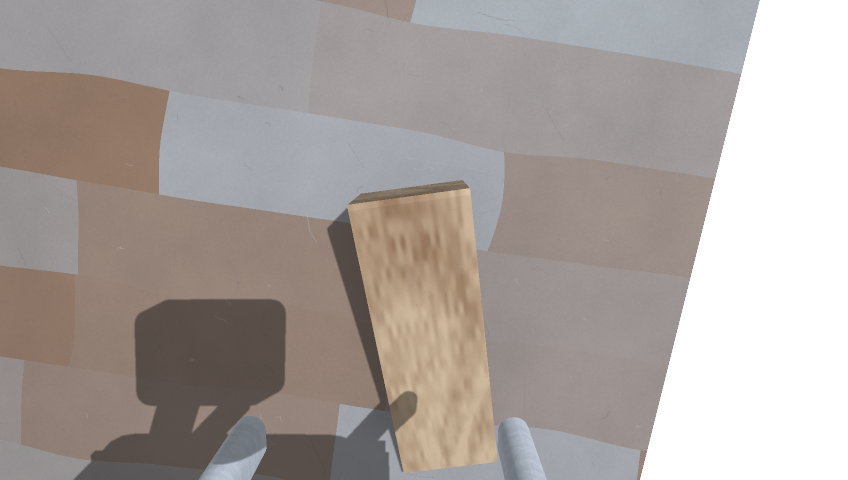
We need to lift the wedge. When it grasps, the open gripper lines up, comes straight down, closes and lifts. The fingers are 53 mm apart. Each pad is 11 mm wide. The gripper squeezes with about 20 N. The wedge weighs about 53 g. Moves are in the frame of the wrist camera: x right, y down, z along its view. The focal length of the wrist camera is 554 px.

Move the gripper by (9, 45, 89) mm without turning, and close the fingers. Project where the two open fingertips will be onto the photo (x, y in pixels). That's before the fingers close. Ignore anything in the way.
(354, 471) and (490, 472)

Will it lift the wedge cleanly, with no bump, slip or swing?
No.
